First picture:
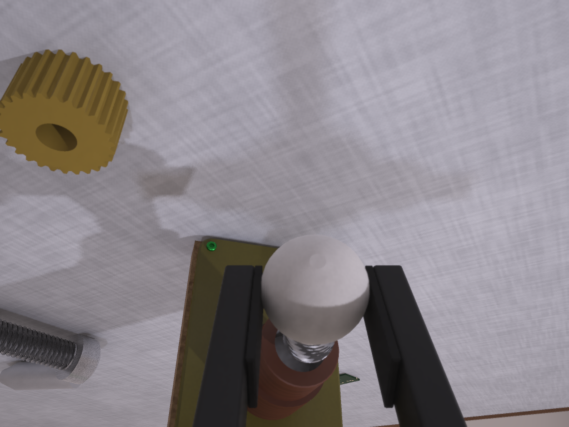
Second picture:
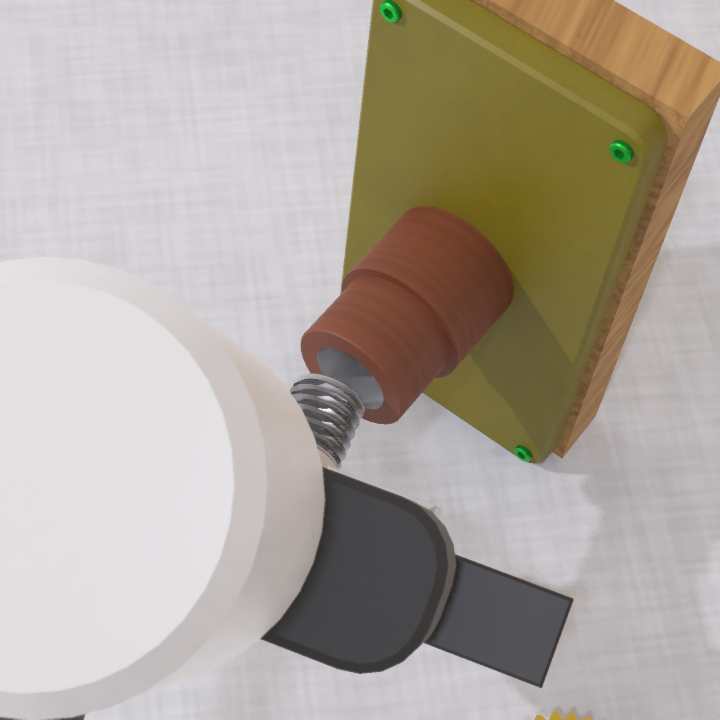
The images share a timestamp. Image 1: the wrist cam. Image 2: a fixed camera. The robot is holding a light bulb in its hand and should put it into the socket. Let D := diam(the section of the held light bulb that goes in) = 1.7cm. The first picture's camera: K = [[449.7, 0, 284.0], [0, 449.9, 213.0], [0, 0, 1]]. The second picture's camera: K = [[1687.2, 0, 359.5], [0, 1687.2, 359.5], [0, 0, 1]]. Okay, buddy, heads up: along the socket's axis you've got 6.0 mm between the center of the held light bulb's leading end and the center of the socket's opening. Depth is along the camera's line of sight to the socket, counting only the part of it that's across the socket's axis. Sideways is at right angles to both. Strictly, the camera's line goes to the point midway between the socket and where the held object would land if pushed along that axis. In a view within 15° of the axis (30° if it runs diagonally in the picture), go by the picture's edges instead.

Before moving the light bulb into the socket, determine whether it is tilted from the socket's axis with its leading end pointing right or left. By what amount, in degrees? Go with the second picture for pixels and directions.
left, 16 degrees
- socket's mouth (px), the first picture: (300, 344)
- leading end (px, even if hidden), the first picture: (308, 338)
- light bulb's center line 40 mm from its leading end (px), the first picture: (315, 279)
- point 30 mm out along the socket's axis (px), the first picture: (333, 308)
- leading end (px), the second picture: (330, 395)
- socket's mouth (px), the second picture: (349, 378)
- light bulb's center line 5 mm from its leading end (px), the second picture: (321, 413)
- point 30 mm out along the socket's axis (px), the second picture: (263, 474)
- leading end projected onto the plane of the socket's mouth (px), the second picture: (346, 376)
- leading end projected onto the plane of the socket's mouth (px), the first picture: (303, 344)
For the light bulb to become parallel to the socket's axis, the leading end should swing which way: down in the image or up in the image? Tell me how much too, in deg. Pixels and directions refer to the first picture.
up, 1 degree
